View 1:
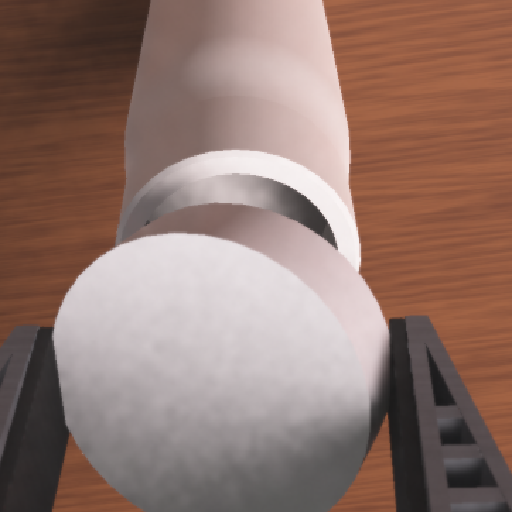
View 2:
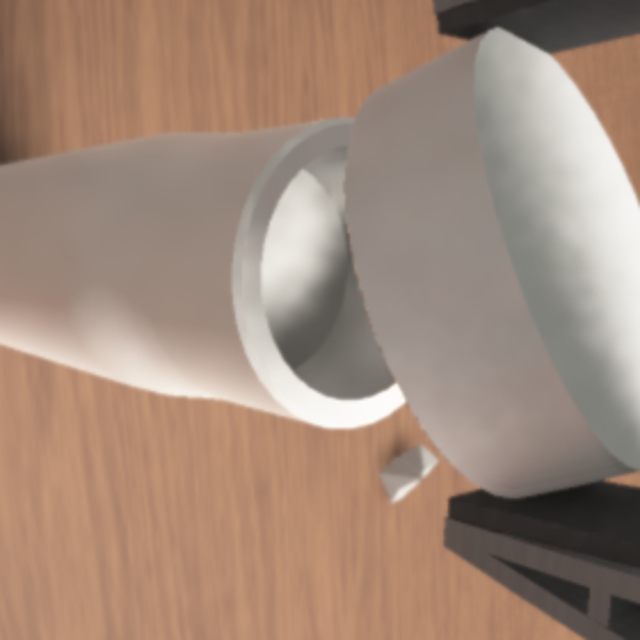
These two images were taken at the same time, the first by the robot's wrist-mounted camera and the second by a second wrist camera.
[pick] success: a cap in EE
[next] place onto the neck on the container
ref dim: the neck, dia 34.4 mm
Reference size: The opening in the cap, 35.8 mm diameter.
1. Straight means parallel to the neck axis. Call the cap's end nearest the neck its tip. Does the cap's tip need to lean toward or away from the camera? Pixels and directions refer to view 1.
It needs to lean toward the camera.

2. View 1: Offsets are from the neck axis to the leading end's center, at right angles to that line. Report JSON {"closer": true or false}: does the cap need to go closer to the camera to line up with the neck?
{"closer": true}

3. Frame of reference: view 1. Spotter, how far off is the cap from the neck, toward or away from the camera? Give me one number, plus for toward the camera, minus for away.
-2 mm

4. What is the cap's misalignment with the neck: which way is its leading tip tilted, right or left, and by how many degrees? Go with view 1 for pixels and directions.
Right, 20.8 degrees

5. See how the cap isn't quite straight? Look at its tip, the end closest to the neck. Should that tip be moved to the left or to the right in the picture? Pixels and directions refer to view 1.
Left
